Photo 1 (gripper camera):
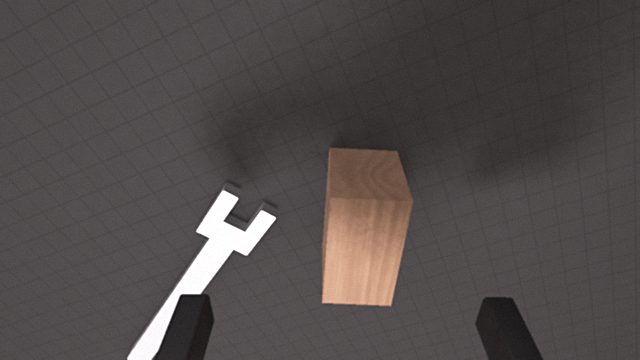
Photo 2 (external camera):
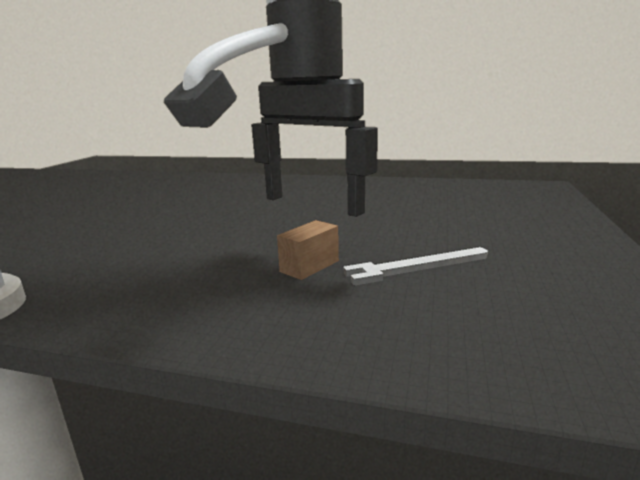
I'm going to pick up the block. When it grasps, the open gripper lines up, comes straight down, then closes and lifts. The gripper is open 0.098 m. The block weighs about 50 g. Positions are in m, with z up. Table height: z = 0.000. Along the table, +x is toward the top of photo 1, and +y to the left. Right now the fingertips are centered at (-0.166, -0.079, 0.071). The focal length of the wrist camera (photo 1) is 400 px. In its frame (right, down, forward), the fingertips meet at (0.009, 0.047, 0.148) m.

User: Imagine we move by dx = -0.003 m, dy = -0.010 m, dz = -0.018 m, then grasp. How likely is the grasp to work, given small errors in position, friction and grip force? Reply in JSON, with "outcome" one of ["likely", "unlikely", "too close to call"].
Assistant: {"outcome": "unlikely"}
